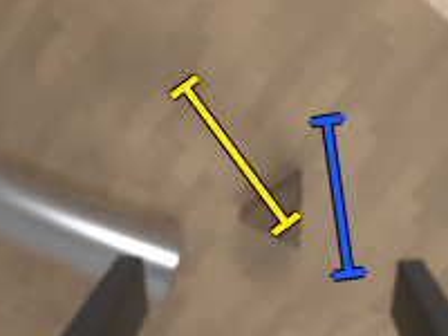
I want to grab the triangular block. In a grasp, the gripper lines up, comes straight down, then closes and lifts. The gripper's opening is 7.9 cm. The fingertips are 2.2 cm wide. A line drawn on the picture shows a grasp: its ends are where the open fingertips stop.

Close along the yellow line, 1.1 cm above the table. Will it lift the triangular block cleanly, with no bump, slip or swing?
No
